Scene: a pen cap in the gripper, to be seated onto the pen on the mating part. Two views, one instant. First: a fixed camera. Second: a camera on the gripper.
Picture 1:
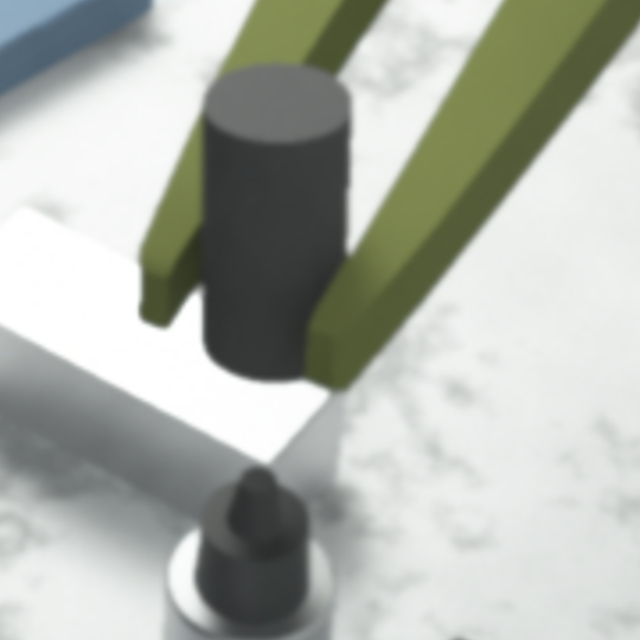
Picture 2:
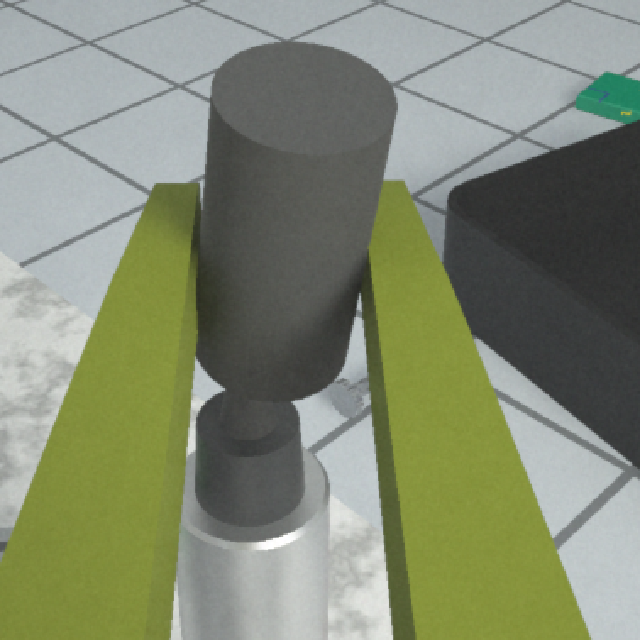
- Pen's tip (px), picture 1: (258, 479)
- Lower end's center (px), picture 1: (272, 344)
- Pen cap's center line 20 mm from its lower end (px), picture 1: (275, 189)
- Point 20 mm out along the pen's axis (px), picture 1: (268, 353)
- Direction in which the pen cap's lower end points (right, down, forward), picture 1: [0.06, 0.84, 0.54]
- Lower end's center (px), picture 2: (270, 342)
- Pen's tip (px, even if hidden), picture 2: (246, 374)
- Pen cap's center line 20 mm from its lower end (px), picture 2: (291, 192)
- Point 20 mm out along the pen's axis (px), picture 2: (241, 223)
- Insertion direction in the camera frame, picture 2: [0.01, 0.85, 0.53]
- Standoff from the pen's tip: 11.5 mm
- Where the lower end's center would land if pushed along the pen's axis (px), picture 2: (271, 428)
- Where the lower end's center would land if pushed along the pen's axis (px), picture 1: (266, 416)

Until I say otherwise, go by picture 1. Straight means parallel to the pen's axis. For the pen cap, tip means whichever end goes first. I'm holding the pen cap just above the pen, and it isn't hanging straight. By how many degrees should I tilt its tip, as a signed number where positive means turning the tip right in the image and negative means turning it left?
-3°

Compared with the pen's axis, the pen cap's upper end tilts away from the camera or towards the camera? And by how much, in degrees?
11° away

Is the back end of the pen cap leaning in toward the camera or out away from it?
away

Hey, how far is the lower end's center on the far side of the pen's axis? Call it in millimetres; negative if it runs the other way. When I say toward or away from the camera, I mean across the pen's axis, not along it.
9.2

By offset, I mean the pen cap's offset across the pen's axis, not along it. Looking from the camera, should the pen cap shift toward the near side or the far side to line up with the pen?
Near side

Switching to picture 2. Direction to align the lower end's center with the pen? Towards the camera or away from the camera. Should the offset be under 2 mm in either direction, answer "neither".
Away

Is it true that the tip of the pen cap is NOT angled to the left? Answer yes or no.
no

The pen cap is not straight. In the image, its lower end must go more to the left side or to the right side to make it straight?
right
